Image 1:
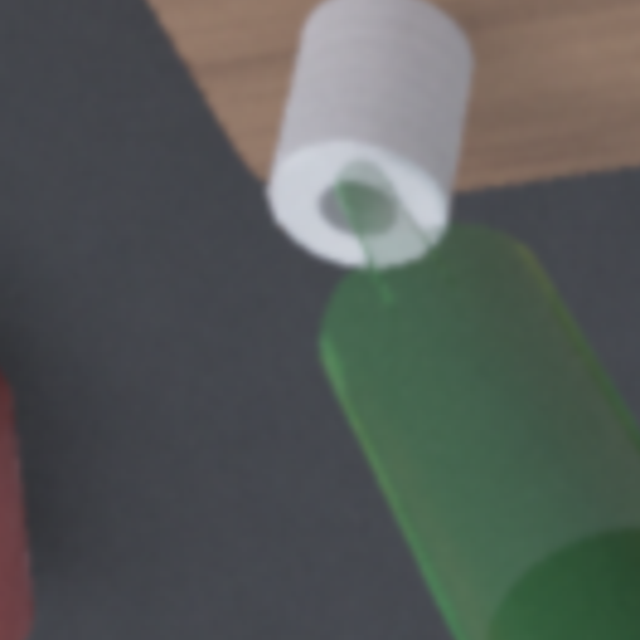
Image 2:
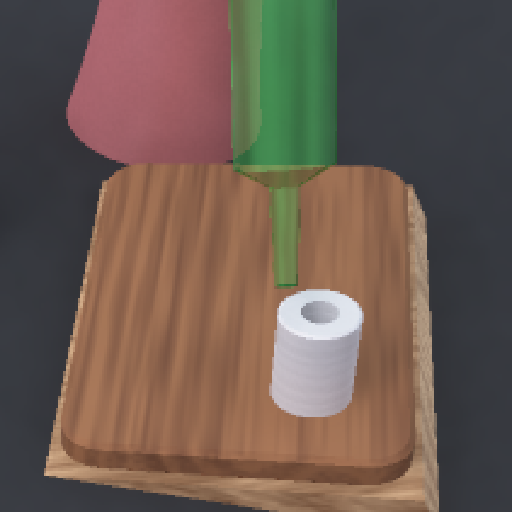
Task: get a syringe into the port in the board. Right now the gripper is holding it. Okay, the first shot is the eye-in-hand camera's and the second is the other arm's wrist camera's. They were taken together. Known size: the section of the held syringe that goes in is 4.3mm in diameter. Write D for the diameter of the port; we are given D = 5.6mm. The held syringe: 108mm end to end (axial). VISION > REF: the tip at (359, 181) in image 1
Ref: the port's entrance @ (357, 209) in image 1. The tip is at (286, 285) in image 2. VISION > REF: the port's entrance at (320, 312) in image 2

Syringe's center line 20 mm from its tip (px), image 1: (450, 347)
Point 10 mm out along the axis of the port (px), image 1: (336, 319)
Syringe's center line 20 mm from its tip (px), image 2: (284, 149)
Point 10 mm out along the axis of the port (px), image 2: (326, 256)
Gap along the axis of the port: 2.7 mm
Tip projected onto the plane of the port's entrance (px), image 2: (284, 300)
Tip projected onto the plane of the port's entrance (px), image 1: (365, 152)

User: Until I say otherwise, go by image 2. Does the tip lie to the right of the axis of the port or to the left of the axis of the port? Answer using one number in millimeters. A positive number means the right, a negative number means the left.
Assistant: -5.2

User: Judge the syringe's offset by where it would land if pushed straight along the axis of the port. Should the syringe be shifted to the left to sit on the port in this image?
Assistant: No

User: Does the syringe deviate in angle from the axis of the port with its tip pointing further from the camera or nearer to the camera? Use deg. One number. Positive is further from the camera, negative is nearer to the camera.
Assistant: -27.7

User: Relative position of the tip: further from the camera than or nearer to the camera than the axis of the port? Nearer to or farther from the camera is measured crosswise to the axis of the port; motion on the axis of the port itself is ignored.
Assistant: Further

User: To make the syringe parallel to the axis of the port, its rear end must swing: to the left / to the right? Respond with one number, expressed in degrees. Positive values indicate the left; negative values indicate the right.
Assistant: -6.0

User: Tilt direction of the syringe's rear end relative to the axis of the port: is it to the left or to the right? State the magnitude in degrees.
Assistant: 6.0° left
